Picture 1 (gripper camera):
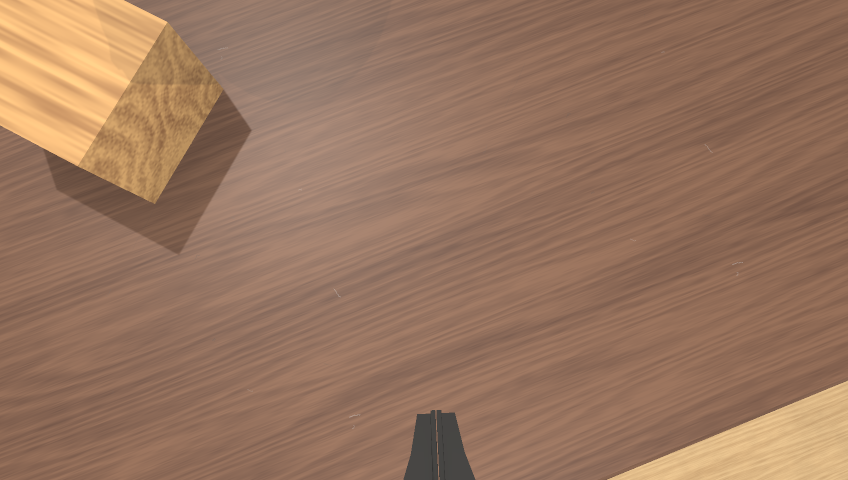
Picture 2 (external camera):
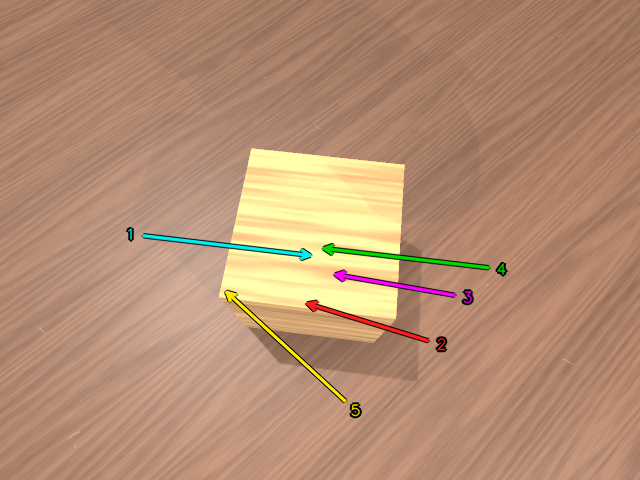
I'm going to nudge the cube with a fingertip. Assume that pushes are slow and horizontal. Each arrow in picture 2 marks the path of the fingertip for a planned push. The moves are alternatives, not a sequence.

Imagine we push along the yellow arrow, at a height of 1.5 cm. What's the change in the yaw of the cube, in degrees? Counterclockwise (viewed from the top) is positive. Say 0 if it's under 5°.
-20

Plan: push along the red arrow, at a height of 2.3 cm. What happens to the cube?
It slides, and turns clockwise by about 35° (seen from above).
